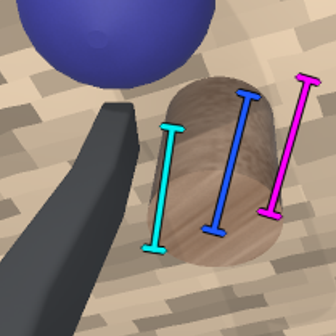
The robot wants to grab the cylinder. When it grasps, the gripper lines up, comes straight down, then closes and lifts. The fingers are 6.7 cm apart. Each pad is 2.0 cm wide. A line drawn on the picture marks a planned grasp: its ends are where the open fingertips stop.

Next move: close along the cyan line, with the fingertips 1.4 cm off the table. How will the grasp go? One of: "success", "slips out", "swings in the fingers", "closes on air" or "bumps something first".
bumps something first
